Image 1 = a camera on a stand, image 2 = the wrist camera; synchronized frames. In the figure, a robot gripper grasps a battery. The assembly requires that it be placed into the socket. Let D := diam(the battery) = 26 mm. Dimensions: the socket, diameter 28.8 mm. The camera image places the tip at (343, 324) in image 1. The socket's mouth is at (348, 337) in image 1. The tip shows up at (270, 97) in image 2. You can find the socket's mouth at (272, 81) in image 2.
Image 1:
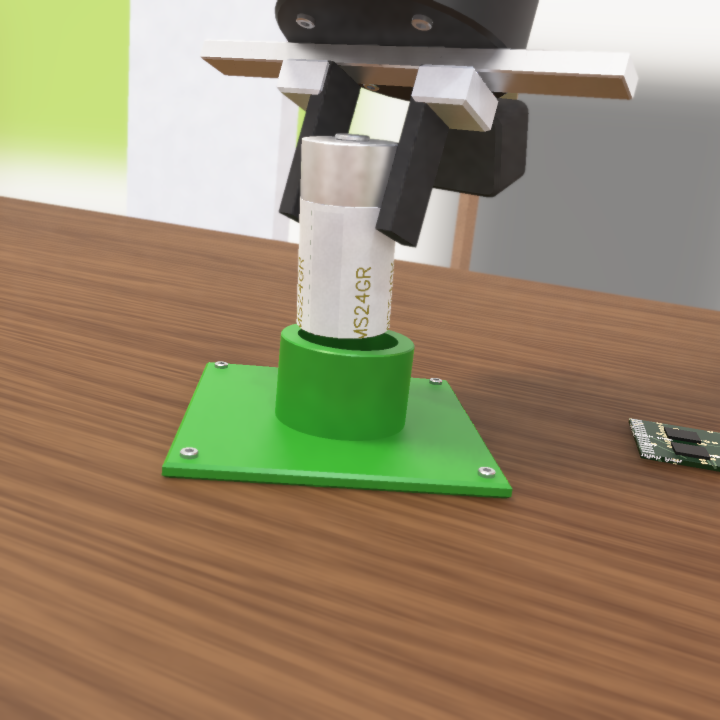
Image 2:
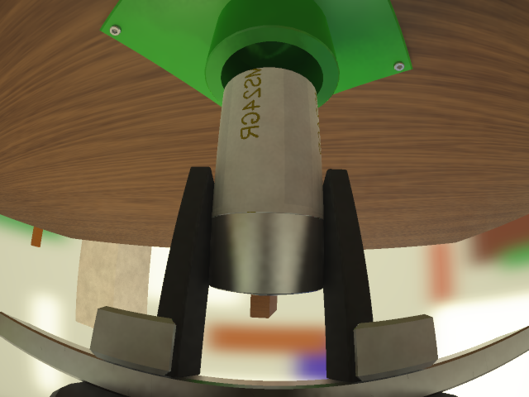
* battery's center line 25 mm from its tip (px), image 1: (347, 236)
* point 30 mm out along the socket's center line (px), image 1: (358, 231)
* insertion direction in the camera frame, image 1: [-0.10, 0.96, 0.27]
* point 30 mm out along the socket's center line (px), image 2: (270, 179)
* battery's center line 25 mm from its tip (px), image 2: (268, 182)
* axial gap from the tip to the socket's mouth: 4 mm
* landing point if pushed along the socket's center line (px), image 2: (270, 87)
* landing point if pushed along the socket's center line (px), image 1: (341, 338)
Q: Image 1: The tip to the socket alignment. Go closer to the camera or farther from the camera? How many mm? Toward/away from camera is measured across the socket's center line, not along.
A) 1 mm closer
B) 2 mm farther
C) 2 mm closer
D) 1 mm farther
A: B
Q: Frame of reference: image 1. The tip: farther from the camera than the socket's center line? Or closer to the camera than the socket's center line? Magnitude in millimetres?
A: 2 mm closer
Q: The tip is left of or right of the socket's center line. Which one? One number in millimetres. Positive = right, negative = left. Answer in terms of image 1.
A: -2
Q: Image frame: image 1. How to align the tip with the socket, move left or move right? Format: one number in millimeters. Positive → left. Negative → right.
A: -2
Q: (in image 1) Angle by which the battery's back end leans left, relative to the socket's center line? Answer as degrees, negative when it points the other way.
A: +3
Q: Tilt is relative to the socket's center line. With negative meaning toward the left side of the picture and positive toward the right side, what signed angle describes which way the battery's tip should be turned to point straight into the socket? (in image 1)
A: -3°
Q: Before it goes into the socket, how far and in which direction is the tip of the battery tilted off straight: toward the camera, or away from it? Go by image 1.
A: 4° away from the camera
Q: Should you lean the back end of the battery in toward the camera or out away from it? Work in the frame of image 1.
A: away
